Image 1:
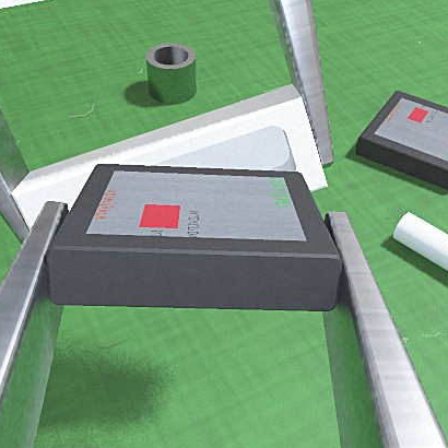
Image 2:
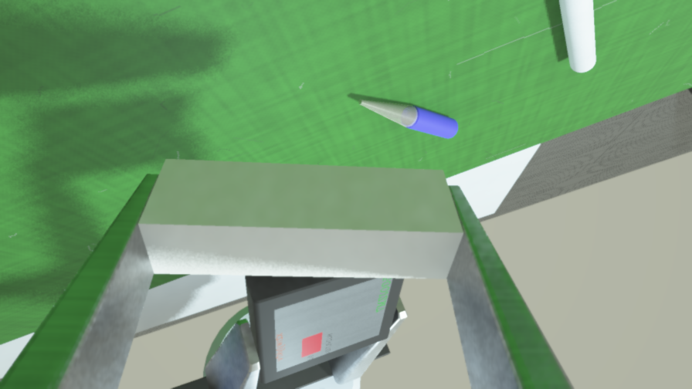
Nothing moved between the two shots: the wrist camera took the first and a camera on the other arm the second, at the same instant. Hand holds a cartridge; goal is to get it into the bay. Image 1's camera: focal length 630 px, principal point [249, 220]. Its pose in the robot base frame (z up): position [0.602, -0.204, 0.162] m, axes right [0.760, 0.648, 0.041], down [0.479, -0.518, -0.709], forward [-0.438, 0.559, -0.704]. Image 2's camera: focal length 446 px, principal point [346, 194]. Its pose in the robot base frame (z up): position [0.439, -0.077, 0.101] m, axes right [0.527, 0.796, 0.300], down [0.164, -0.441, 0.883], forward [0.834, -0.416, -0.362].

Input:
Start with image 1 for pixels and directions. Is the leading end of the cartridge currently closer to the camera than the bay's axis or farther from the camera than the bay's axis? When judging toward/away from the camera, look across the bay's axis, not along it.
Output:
Closer
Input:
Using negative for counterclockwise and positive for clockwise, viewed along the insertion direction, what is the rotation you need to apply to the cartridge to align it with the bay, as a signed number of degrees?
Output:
-21°
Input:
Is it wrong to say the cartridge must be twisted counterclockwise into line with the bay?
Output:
No
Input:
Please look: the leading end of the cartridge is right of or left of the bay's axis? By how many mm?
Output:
2 mm right
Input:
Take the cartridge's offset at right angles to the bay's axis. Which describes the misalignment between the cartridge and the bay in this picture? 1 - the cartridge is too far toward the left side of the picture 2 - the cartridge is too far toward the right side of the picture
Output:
2
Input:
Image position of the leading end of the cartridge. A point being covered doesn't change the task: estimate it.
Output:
[199, 189]
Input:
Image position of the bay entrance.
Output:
[189, 183]
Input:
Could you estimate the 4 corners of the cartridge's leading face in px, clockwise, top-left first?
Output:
[96, 164], [301, 173], [297, 212], [97, 205]
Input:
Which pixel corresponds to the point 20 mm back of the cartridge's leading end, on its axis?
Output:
[198, 226]
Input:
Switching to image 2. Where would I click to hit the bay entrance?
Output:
[323, 245]
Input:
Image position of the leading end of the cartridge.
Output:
[331, 263]
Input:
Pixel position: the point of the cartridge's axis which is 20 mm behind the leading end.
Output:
[326, 309]
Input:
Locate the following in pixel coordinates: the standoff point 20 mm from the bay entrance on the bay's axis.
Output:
[319, 294]
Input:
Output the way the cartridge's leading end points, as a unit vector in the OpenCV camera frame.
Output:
[0.08, -0.74, -0.66]
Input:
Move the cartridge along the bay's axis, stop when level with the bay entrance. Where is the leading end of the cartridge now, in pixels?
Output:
[333, 246]
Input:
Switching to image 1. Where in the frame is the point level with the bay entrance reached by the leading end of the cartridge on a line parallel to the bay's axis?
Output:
[199, 178]
